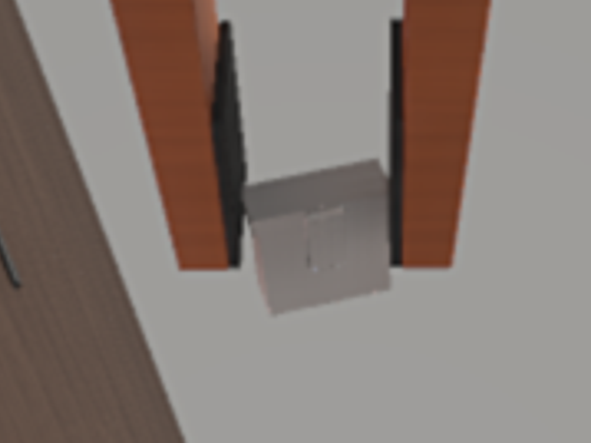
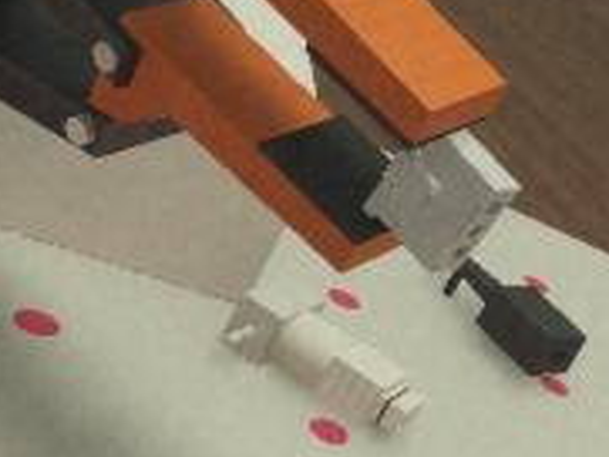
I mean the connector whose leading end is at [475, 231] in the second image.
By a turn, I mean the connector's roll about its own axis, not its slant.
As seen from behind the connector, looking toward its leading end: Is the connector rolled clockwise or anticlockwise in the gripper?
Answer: anticlockwise
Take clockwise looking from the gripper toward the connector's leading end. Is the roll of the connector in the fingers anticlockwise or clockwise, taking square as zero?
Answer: anticlockwise
